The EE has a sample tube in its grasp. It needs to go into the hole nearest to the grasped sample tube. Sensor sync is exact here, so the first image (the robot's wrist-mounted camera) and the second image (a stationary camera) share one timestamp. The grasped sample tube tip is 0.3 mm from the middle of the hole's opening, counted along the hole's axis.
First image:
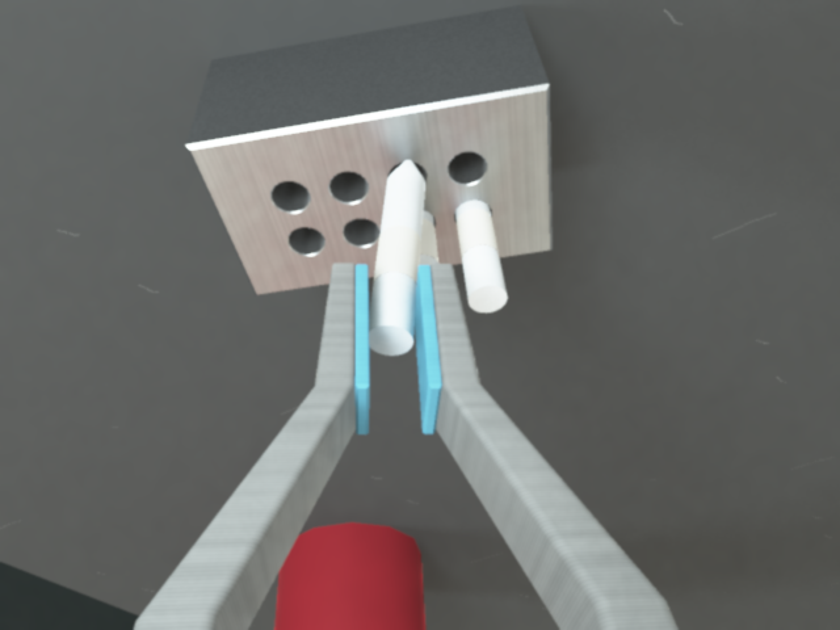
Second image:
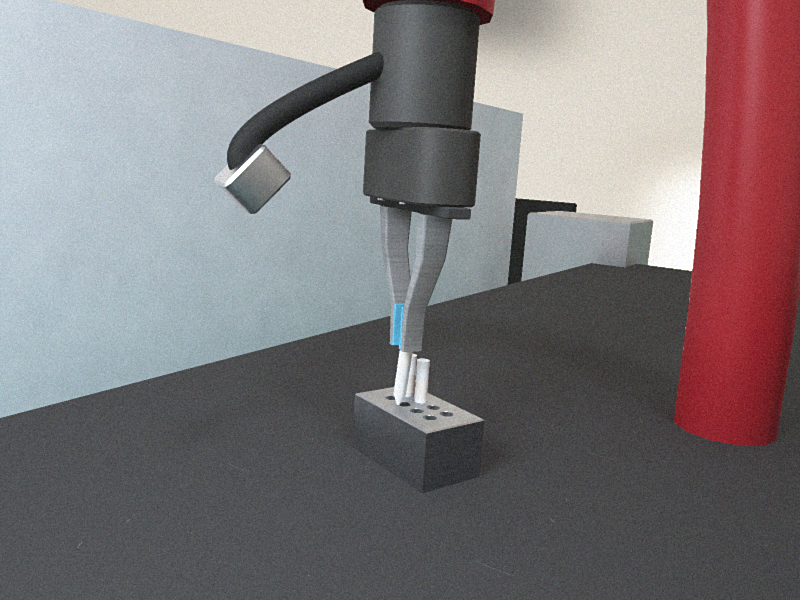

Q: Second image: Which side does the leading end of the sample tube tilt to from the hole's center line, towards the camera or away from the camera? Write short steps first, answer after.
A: If it were straight, the sample tube would be seen about 71° from end-on
It's seen about 66° from end-on
Its back end leans 71 - 66 = 5° towards the camera, so its leading end points away from the camera
Final answer: Away

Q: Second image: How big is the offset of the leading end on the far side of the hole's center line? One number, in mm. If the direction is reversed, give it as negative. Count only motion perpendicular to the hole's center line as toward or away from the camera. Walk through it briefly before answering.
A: The second image: leading end at (398, 404), hole at (404, 404)
The first image: leading end at (408, 163), hole at (407, 178)
Let g be the gap along the axis, d the offset away from the second image's camera, and s the offset to the right in the second image
s ≈ -3.8 mm
In the second image it looks -0.4 mm out along the axis: 0.94 g + 0.33 d = -0.4
In the first image it looks 0.4 mm across the axis (right is positive): 0.85 d - 0.53 s = 0.4
Solving: g = 0.2 mm, d = -1.9 mm
Final answer: -1.9

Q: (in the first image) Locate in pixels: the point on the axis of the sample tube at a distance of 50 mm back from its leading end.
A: (390, 333)

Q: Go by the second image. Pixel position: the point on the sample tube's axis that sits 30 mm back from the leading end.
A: (404, 362)

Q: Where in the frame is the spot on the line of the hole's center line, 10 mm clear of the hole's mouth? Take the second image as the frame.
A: (405, 389)

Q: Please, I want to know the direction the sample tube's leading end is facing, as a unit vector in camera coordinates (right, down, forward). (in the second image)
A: [-0.14, 0.95, 0.27]

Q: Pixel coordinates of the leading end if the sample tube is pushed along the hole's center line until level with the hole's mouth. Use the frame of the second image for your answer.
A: (398, 404)

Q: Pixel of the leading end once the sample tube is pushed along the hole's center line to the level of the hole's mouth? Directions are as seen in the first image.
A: (408, 163)
